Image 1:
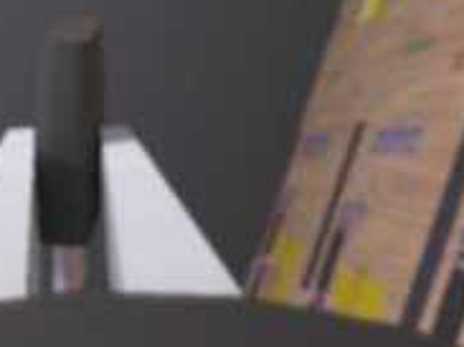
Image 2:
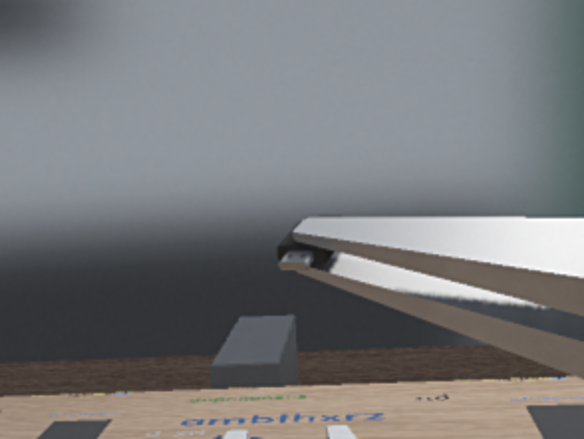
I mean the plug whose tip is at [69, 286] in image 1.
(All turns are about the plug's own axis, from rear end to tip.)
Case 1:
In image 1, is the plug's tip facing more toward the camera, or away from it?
Away
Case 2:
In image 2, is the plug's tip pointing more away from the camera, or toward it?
Toward
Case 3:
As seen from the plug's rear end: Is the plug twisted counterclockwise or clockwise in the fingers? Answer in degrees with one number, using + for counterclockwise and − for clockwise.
-8
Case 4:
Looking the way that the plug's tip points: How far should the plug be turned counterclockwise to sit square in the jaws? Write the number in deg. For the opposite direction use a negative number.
8
